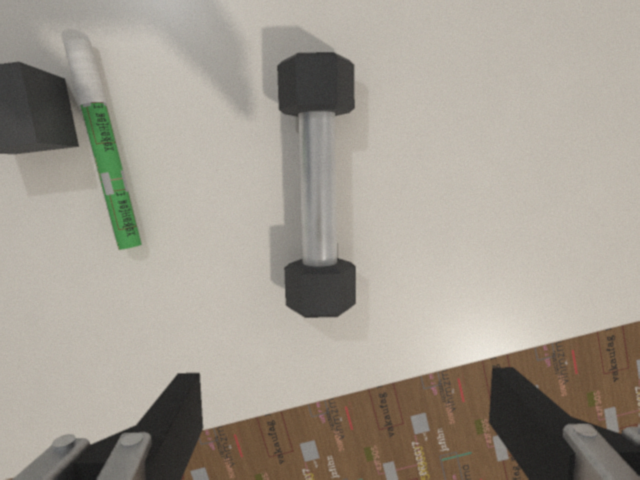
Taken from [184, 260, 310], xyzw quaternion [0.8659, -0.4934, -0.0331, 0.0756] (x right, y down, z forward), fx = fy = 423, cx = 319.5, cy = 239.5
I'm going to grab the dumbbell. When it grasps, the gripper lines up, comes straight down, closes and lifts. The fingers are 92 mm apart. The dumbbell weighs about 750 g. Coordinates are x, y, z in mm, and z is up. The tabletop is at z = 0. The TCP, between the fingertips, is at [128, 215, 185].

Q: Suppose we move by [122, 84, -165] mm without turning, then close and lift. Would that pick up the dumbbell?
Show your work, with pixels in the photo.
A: Open fingertips: [242, 50] and [384, 49]
Their height above the table: 20 mm
Way in: clear.
The fingers overlap it by 23 mm from their tips.
They meet a corner or a slope.
That's too steep for friction to hold.
Answer: No.
